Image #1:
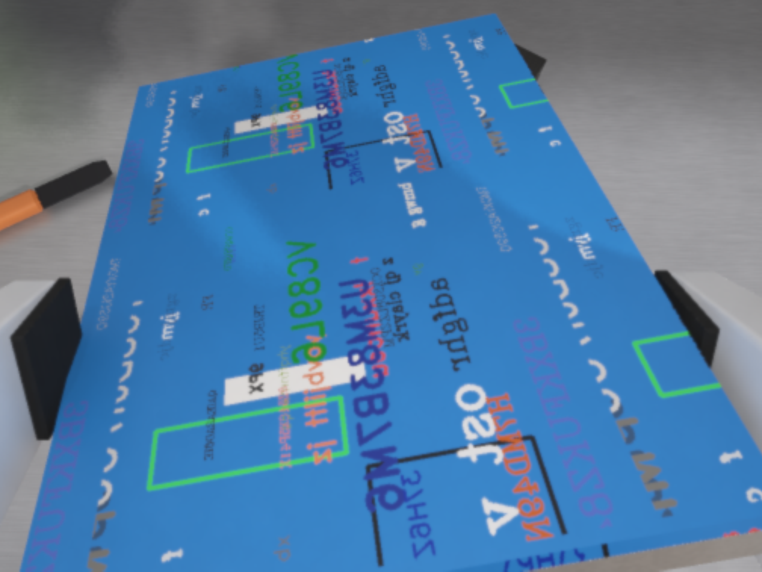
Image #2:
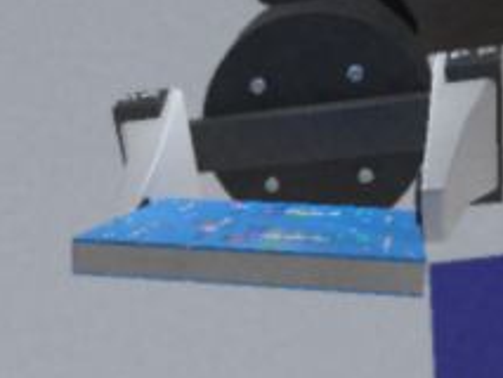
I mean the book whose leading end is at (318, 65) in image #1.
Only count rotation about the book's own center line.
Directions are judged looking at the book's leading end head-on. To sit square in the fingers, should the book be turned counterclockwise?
yes
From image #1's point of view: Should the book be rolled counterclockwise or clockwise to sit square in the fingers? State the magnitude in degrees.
clockwise, 8°
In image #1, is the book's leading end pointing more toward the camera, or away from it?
away
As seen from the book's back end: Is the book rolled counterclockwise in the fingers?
yes
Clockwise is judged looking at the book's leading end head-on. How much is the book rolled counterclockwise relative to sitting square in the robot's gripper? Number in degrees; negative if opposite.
-8
